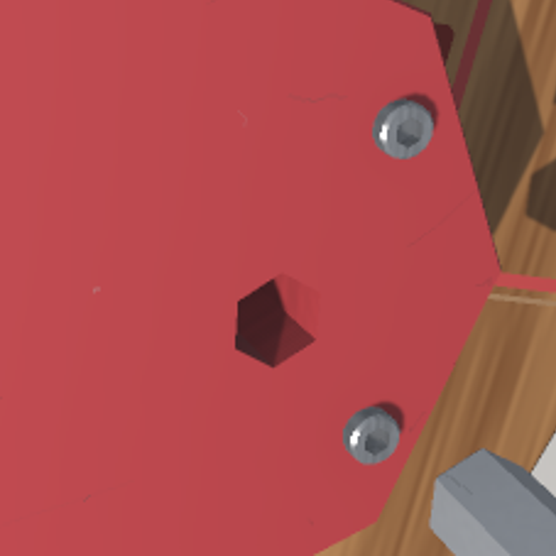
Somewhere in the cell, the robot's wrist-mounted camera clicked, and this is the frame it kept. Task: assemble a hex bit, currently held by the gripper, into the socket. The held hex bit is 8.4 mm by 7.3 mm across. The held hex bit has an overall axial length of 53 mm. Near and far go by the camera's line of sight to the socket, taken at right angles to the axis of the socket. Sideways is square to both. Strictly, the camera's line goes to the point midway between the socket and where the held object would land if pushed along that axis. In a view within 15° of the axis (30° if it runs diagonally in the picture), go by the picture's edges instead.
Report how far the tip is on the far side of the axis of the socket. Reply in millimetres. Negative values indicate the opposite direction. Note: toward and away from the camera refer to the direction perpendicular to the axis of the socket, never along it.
13
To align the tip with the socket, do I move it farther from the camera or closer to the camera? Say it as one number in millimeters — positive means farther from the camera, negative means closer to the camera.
-13
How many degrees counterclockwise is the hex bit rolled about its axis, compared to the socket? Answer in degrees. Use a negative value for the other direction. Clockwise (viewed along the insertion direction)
1
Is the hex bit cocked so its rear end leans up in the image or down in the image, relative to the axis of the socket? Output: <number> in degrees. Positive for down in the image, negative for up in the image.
2
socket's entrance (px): (277, 320)
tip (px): (471, 492)
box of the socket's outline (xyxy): [235, 275, 320, 365]
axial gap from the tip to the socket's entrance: 13 mm
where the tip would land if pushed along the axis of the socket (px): (370, 399)
